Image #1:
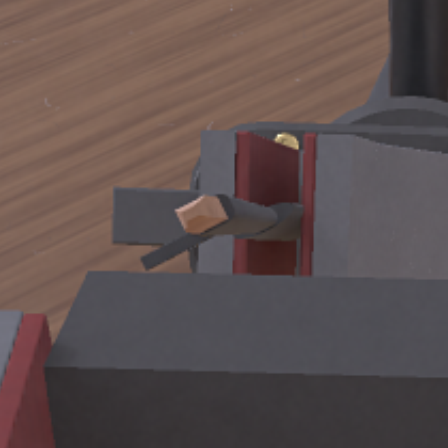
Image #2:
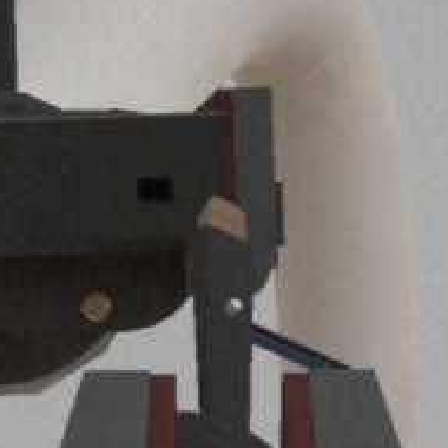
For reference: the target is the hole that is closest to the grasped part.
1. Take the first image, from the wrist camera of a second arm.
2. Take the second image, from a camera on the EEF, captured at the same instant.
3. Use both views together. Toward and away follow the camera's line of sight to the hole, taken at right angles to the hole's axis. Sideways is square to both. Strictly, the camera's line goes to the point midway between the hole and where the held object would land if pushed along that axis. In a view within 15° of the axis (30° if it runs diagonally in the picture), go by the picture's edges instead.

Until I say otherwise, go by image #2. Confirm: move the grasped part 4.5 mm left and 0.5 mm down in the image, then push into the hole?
No. Swing the grasped part's back end 5 deg right and 26 deg up in the image, pivoting on its tip. Turn it 29 deg counterclockwise, as seen from its back end. Then make that move, and push it straight in.
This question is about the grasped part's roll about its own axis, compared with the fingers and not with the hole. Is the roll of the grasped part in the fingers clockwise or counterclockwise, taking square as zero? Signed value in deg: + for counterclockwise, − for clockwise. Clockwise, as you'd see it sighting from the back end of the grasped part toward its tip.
-29
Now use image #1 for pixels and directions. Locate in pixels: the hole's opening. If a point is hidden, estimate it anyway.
[191, 356]
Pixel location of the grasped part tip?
[190, 213]
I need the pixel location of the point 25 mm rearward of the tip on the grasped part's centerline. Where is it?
[245, 219]
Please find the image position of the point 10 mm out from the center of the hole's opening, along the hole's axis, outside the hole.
[208, 302]
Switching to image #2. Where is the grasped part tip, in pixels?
[221, 204]
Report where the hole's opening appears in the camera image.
[155, 191]
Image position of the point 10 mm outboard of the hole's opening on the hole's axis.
[161, 197]
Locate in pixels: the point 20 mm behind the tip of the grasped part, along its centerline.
[223, 325]
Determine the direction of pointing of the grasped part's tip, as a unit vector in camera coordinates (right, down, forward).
[0.00, -0.63, 0.78]
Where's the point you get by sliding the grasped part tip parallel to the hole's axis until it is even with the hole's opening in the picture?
[196, 185]
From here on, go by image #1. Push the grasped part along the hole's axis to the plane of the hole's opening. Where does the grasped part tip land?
[139, 351]
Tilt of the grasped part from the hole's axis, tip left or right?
Left
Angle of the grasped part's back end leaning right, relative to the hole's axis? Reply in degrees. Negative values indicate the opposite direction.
14
